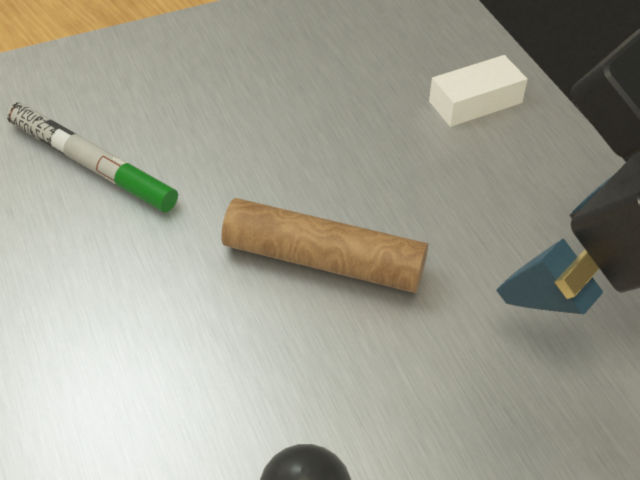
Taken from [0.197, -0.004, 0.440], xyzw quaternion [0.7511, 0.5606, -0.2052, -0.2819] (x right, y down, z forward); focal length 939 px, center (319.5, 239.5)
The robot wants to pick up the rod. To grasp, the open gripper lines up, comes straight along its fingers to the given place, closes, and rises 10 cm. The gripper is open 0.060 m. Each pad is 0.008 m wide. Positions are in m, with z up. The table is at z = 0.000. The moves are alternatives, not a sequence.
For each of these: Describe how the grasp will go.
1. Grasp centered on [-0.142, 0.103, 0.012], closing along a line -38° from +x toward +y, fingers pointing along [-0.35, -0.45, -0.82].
It's held firmly, and lifts cleanly.
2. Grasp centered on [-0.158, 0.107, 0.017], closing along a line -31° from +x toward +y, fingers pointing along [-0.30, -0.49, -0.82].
It's held firmly, and lifts cleanly.
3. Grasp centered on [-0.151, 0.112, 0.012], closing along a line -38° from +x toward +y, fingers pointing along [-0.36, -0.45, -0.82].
It's held firmly, and lifts cleanly.
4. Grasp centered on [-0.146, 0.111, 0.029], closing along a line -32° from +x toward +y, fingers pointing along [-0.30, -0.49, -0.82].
It slips out of the fingers as they lift.
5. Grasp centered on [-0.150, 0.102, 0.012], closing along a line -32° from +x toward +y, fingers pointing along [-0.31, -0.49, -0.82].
It's held firmly, and lifts cleanly.
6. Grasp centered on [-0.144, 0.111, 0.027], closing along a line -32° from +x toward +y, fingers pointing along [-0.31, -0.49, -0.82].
It slips out of the fingers as they lift.
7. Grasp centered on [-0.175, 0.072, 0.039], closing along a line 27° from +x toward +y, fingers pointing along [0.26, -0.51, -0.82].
The fingers miss it, and close on air.
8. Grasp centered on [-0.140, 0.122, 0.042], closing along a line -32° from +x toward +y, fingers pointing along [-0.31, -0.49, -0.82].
The fingers miss it, and close on air.
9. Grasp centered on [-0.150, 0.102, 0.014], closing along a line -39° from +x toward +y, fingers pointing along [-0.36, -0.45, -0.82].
It's held firmly, and lifts cleanly.
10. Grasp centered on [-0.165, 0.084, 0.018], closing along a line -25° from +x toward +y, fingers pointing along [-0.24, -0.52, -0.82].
It's held firmly, and lifts cleanly.
